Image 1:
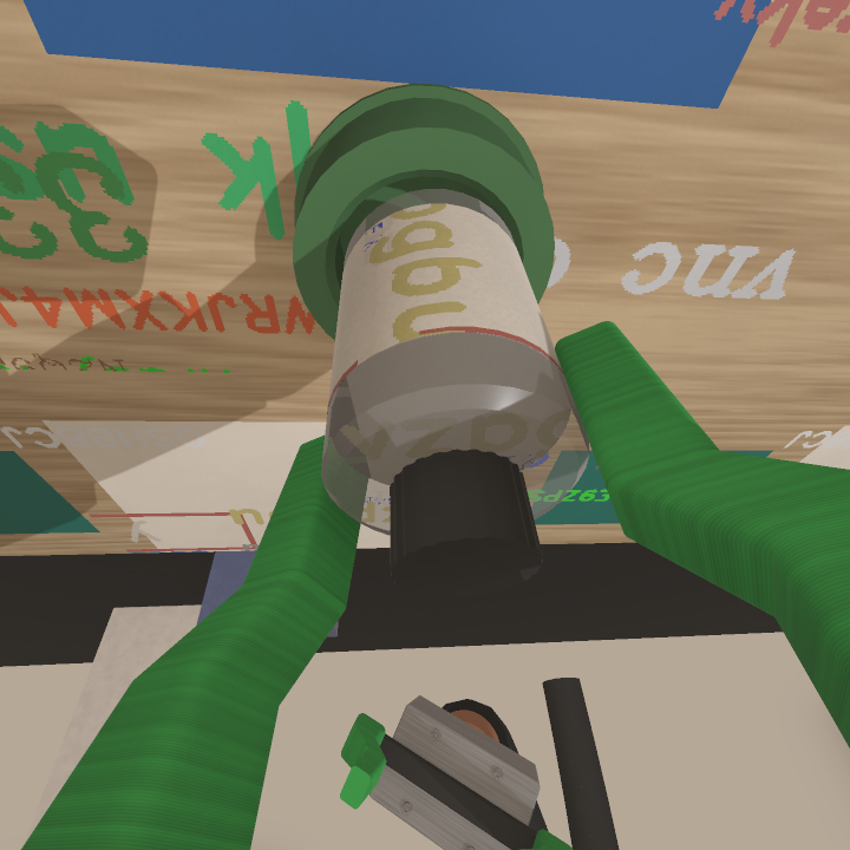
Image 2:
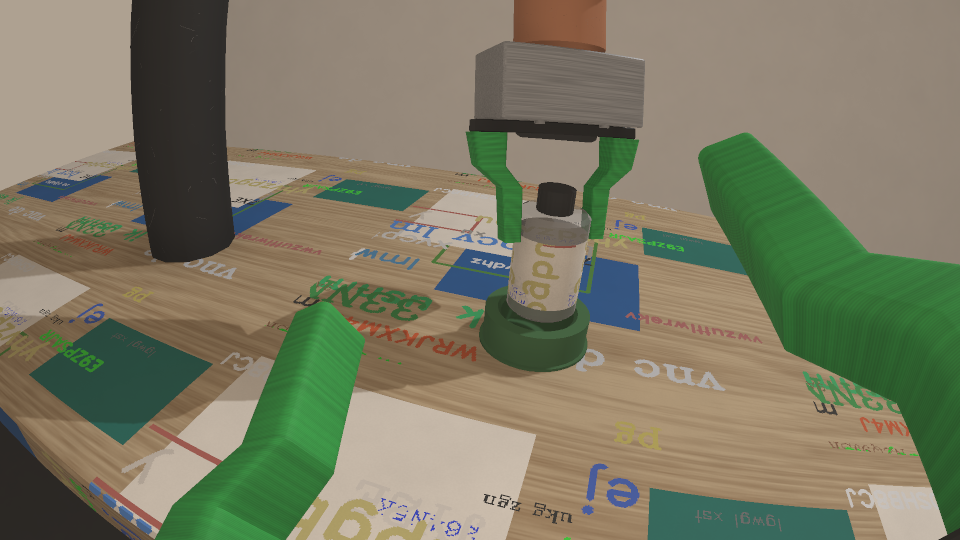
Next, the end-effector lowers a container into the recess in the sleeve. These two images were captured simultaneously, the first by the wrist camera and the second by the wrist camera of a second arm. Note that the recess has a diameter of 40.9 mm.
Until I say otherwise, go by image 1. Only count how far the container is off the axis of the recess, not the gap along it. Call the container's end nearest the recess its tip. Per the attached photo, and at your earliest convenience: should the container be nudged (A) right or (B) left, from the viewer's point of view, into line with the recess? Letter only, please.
B

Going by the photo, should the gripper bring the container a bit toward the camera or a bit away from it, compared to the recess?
A bit away from the camera, 1 mm.
